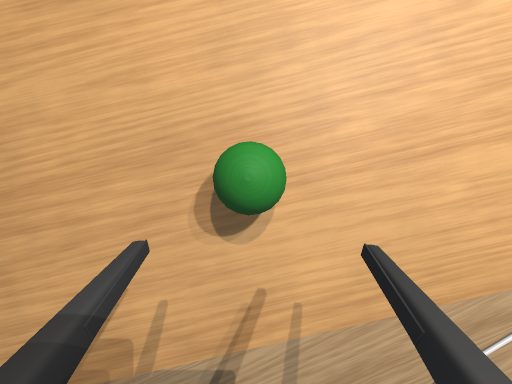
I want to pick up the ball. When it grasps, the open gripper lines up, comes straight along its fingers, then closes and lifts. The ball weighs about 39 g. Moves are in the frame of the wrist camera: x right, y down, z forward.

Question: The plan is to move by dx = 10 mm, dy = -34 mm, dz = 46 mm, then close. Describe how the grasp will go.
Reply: It's held firmly, and lifts cleanly.

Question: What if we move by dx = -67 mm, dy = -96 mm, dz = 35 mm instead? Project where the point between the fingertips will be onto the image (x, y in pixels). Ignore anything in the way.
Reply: [145, 73]

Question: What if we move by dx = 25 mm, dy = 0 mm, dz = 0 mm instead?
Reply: [311, 247]

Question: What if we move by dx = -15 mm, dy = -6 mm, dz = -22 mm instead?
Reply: [211, 245]

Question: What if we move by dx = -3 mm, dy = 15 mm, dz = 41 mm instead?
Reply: [250, 253]

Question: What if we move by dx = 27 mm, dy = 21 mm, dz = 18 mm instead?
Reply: [305, 277]

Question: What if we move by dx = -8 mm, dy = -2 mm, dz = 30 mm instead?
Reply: [241, 230]

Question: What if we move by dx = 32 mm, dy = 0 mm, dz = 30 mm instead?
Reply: [309, 234]
